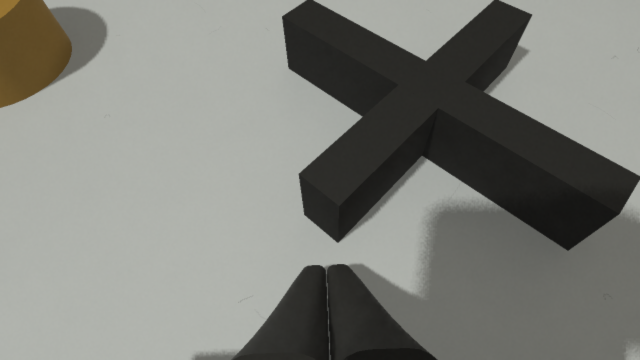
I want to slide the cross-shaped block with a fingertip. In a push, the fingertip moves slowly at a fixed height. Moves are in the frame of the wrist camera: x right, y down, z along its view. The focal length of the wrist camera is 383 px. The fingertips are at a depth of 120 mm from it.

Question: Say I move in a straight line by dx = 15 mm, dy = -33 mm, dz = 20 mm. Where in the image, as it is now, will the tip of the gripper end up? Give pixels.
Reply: (366, 181)

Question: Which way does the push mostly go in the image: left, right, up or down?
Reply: up

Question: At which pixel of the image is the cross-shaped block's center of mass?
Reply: (423, 110)

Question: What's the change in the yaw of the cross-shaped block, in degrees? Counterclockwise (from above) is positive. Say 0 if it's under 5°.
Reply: -7

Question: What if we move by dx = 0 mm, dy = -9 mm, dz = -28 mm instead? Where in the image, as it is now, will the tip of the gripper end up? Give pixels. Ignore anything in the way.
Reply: (329, 282)

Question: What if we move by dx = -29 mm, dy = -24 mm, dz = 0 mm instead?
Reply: (233, 211)
